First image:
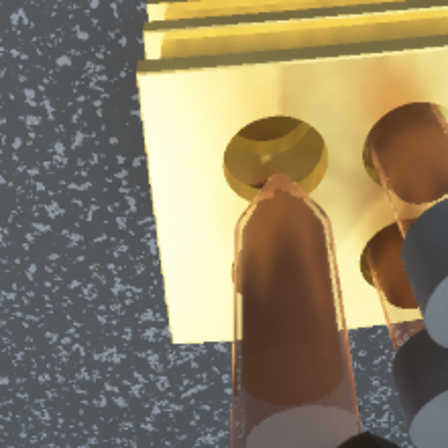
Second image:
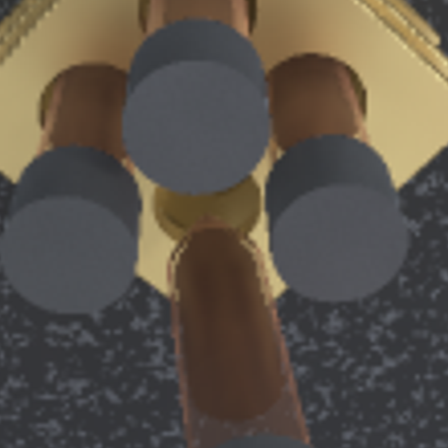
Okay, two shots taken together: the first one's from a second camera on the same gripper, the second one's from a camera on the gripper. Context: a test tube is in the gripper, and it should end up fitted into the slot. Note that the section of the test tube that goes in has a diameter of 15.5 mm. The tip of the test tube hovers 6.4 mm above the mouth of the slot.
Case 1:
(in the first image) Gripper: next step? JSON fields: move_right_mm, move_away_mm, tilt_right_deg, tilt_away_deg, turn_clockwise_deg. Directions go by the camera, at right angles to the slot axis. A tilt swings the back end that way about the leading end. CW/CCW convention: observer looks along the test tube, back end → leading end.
{"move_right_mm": 0.0, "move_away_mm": 0.0, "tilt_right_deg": 4, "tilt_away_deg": -3, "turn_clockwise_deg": 0}
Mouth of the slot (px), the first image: (275, 162)
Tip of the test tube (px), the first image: (279, 182)
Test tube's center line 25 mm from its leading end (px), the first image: (286, 282)
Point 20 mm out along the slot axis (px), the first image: (287, 228)
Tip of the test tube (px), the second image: (207, 223)
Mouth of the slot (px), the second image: (207, 204)
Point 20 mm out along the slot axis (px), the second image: (208, 268)
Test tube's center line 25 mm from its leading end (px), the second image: (222, 309)
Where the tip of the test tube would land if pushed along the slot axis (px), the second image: (207, 204)
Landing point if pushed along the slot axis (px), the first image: (275, 162)
